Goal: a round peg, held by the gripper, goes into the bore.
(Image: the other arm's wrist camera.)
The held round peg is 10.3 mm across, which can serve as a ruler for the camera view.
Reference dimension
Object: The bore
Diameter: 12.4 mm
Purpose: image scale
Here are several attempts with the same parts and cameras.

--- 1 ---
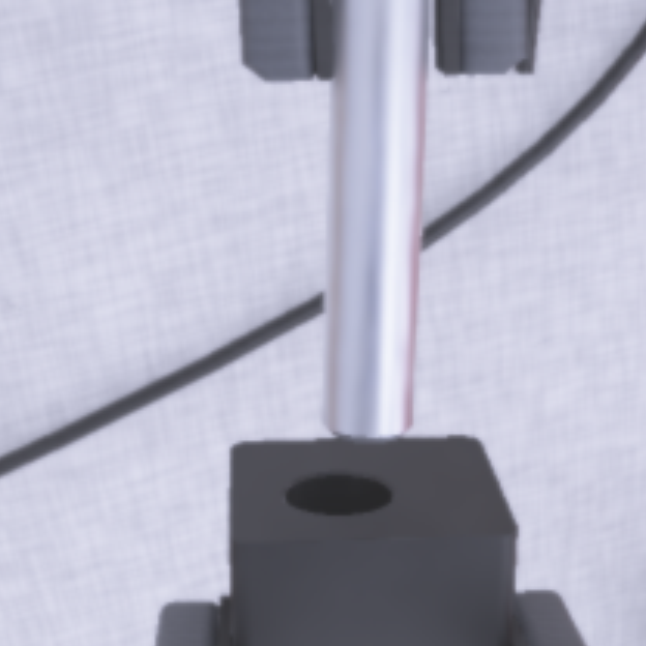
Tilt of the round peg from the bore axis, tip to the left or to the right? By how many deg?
left, 2°
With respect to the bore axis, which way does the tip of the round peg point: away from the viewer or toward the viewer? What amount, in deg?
toward, 1°
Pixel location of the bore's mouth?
(338,492)
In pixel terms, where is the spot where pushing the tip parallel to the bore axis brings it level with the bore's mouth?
(366,491)
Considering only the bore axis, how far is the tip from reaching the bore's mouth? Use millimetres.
7.4 mm

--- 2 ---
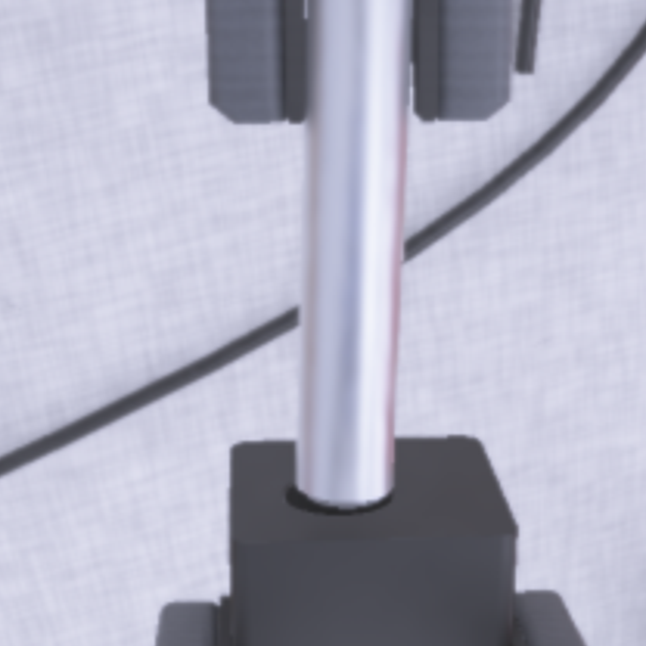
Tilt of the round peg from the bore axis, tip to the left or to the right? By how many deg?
left, 2°
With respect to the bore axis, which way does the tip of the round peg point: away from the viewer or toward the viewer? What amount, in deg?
0°
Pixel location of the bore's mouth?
(338,492)
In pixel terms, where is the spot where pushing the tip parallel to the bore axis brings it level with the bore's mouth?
(344,527)
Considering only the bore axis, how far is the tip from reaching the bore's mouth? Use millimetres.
4.2 mm

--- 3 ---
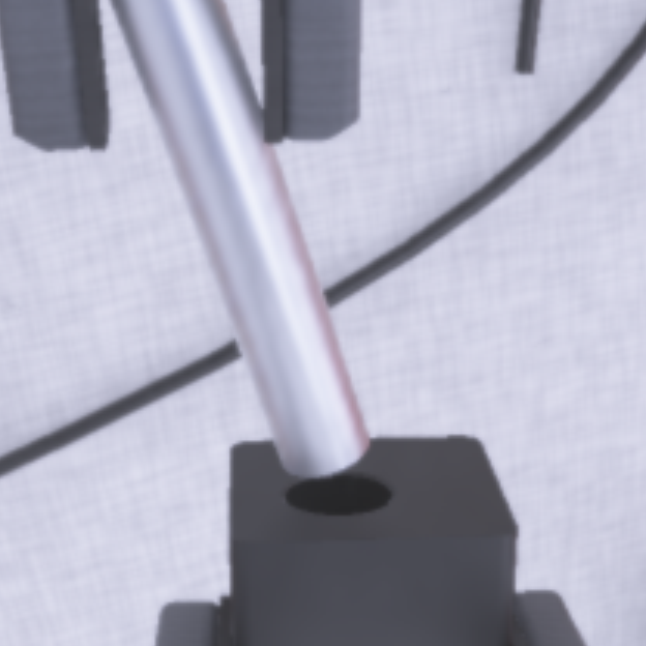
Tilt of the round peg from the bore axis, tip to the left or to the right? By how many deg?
right, 15°
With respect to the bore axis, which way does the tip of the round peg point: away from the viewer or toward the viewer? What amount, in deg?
away, 12°
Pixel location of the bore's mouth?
(338,492)
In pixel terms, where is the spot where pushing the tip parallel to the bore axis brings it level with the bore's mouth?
(328,498)
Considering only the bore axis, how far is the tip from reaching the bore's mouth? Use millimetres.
5.2 mm

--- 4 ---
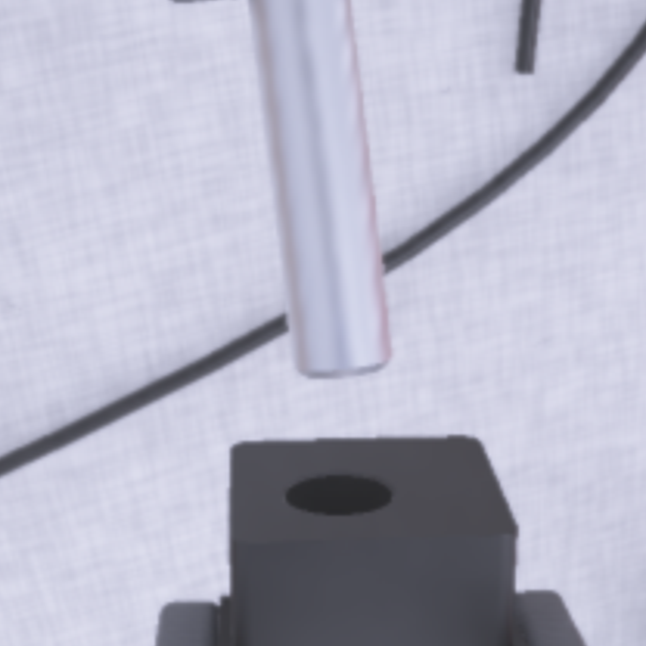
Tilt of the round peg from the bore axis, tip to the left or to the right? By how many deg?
right, 6°
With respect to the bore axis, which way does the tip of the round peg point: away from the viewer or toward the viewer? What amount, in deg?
toward, 9°
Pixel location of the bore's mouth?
(338,492)
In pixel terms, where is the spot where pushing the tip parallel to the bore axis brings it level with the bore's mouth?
(345,530)
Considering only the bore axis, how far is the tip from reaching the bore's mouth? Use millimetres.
18.0 mm

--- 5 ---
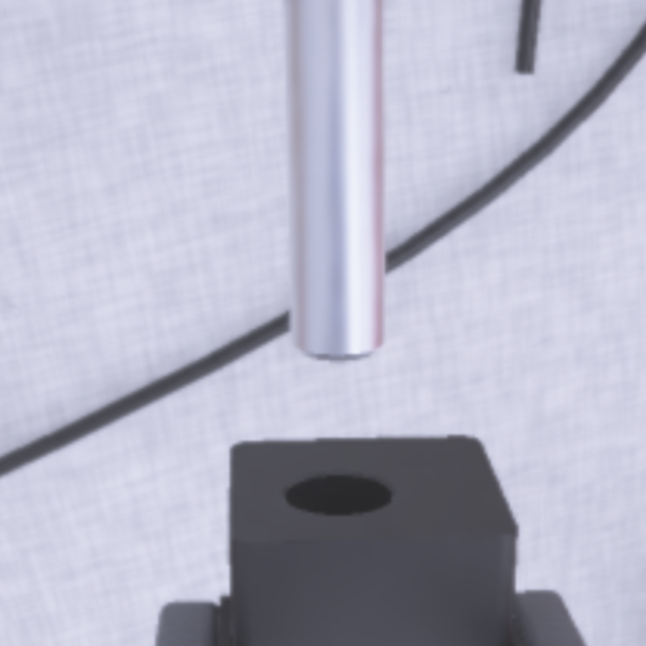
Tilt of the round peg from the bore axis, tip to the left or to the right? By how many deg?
0°
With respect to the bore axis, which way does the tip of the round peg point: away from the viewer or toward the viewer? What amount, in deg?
0°
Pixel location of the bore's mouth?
(338,492)
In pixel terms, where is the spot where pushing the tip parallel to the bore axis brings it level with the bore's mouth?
(338,492)
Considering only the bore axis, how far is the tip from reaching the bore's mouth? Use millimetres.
17.1 mm

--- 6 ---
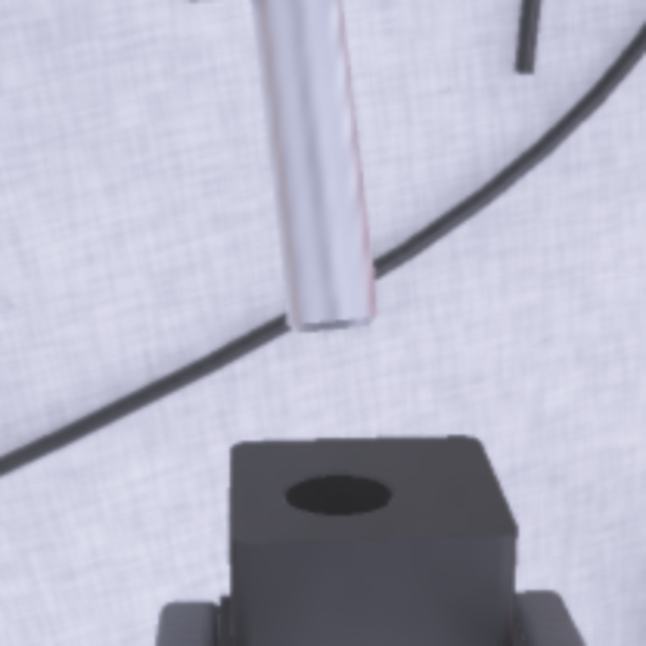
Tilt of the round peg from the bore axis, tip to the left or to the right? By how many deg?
right, 6°
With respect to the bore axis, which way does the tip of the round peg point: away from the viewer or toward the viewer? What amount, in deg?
toward, 15°
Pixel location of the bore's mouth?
(338,492)
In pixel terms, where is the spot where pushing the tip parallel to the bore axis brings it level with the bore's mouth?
(335,477)
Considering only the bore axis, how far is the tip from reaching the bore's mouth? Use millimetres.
18.2 mm

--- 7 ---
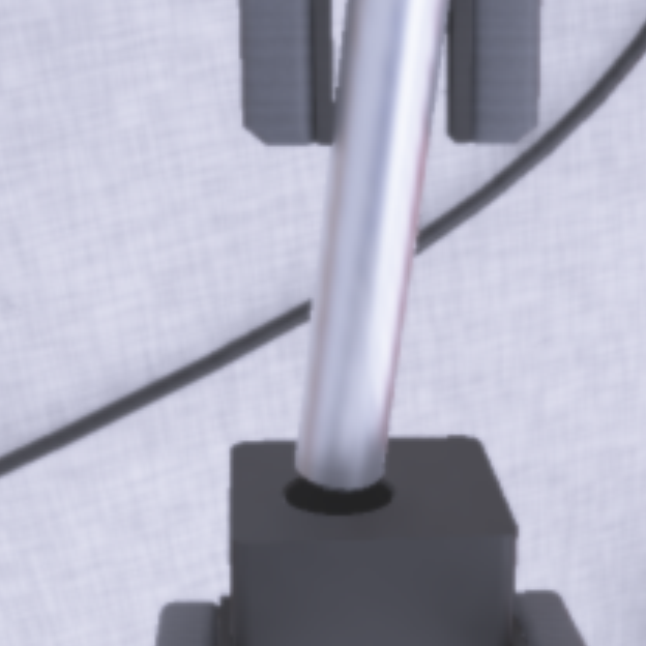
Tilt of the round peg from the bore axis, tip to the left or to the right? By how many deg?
left, 7°
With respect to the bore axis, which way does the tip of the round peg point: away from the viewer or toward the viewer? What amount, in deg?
away, 7°
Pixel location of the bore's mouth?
(338,492)
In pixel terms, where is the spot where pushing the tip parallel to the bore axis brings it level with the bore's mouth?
(337,483)
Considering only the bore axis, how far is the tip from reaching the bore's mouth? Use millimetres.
1.2 mm

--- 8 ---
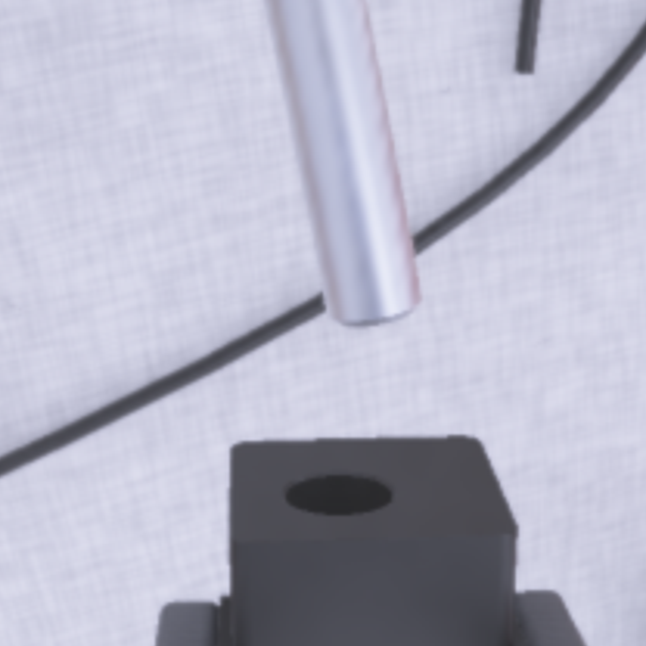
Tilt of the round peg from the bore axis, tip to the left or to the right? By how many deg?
right, 10°
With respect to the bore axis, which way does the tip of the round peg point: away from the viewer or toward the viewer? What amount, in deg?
toward, 1°
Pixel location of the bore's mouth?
(338,492)
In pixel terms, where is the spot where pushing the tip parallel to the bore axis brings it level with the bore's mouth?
(376,502)
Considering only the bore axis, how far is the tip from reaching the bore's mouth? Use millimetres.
21.9 mm
